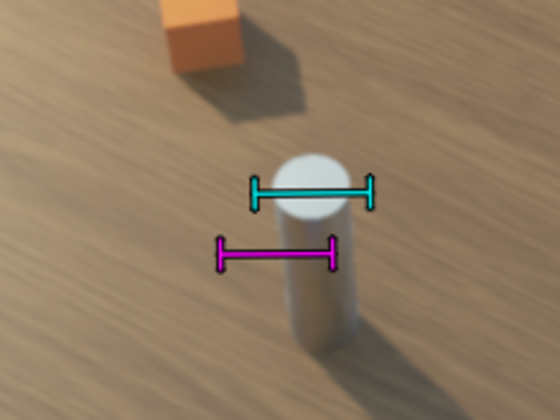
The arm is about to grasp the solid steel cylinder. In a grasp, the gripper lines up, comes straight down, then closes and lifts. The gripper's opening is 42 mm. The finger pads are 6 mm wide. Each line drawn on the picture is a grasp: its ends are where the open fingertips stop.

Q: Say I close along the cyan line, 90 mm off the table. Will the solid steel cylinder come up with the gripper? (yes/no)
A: yes
